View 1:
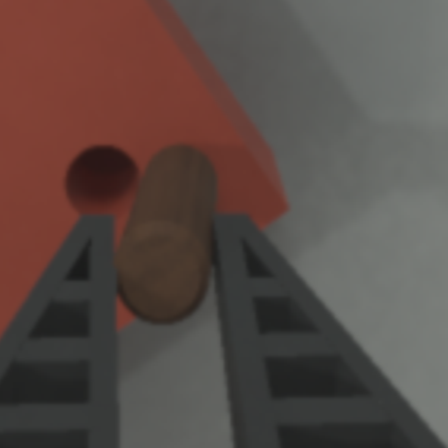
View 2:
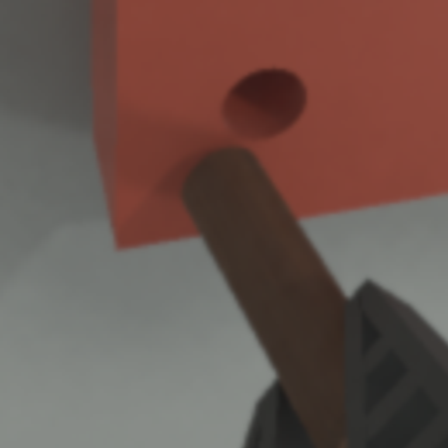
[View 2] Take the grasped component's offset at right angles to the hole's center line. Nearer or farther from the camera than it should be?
farther

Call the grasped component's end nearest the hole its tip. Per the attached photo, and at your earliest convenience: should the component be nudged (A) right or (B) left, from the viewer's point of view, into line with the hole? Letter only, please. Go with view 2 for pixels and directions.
A

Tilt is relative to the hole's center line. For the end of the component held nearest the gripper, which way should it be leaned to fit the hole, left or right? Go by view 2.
left

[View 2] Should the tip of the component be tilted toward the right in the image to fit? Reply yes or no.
yes

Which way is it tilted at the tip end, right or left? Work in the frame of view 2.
left

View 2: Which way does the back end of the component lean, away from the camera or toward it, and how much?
Away from the camera, 4 degrees.

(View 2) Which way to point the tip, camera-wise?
Away from the camera.
